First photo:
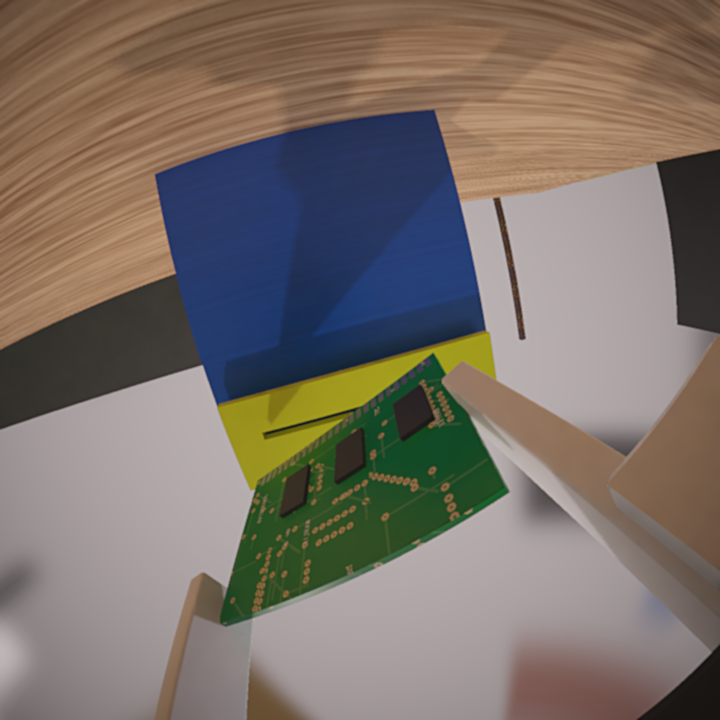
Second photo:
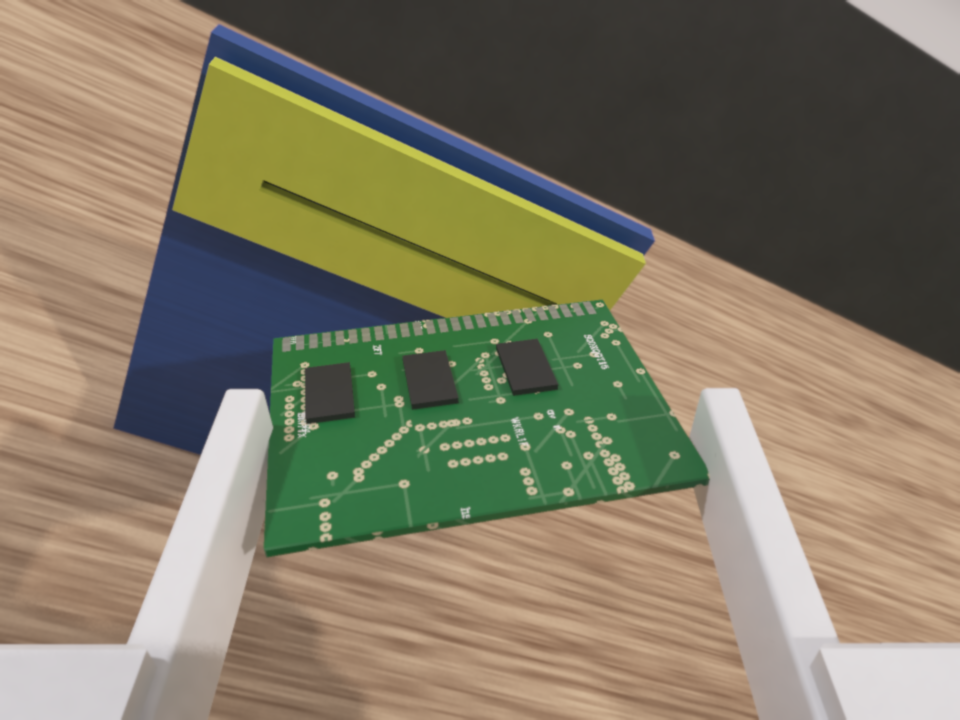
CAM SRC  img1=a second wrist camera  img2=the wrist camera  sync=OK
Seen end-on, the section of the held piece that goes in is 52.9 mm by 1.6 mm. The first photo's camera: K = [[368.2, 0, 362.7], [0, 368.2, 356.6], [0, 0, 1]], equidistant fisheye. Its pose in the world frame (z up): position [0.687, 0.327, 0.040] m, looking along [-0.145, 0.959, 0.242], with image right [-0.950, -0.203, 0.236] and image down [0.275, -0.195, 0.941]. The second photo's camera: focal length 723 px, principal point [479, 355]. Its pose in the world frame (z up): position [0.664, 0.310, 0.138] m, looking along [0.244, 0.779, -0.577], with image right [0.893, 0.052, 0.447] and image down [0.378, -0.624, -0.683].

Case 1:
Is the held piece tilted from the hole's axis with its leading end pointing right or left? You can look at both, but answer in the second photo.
left

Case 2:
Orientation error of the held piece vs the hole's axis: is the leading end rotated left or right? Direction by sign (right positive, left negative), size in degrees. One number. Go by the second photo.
-11

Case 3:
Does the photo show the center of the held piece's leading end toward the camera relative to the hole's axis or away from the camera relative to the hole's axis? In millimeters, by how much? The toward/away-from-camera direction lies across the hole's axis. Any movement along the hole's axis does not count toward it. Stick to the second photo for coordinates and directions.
away, 4.8 mm

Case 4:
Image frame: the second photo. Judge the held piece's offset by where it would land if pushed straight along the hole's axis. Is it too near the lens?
No

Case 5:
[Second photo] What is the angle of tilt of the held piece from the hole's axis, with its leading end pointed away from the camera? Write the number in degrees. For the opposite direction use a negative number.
5

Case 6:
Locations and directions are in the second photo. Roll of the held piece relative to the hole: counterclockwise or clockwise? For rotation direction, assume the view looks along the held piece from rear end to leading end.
counterclockwise

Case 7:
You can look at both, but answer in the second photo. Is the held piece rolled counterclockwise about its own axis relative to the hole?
yes

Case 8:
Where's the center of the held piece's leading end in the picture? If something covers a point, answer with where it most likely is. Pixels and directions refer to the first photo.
[338, 426]

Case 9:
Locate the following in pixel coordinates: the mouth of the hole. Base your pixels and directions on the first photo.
[362, 409]

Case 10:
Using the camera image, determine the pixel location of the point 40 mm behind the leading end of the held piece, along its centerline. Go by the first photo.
[332, 580]

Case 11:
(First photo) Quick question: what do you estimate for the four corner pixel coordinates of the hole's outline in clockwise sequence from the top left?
[262, 432], [456, 377], [458, 385], [265, 439]

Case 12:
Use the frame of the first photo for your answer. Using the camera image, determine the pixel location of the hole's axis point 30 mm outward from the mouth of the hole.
[386, 465]

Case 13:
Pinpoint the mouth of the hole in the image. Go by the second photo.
[416, 250]

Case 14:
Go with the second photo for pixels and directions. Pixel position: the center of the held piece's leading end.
[443, 321]

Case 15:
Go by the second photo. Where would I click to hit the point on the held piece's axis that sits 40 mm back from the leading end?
[497, 511]

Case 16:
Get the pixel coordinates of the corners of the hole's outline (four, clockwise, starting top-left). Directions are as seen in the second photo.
[263, 180], [556, 303], [550, 311], [260, 191]

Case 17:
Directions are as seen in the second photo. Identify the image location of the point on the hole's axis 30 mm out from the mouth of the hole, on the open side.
[402, 367]

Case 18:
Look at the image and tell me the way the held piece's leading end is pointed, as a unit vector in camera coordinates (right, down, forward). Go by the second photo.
[-0.20, -0.59, 0.78]

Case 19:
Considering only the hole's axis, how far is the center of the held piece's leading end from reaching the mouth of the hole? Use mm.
12.6 mm

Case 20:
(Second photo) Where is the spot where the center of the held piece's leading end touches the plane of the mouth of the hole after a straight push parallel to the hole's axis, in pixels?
[446, 277]

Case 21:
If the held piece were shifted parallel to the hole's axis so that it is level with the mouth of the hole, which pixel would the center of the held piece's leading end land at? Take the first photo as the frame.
[334, 407]

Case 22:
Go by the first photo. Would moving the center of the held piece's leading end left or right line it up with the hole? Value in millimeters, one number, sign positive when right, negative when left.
6.7

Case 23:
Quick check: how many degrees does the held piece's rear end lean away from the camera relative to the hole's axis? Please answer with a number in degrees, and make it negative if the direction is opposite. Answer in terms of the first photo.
8

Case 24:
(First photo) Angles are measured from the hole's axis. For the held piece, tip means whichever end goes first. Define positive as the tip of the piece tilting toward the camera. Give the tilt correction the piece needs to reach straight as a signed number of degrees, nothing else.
-8

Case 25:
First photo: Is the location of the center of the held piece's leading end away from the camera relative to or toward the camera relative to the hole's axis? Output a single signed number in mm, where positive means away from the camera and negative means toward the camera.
-3.0

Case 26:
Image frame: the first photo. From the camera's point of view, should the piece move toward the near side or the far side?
Toward the far side.
